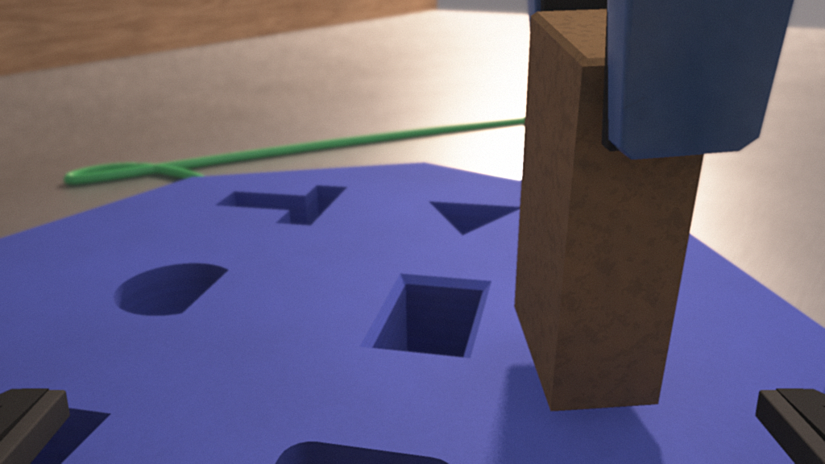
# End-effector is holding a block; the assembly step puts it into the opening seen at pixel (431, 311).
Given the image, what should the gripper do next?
Tilt the block's rear end 6 deg further from the camera, pivoting on its lower end. Twist it 17 deg clockwise, as seen from its rear end. Shift the block 26.5 mm to the left and 19.7 mm further from the camera. Then guide it straight in.
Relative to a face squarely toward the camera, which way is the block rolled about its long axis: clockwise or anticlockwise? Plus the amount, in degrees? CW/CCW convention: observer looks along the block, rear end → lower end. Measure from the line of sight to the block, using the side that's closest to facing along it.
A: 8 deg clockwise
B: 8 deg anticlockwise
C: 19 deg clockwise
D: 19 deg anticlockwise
D
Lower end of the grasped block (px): [578, 354]
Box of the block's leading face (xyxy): [518, 307, 651, 411]
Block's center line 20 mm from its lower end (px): [590, 248]
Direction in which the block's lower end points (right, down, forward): [0.02, 0.88, 0.47]
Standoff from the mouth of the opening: 3.9 mm
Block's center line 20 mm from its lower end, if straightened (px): [587, 242]
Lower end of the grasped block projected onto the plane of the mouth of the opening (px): [577, 374]
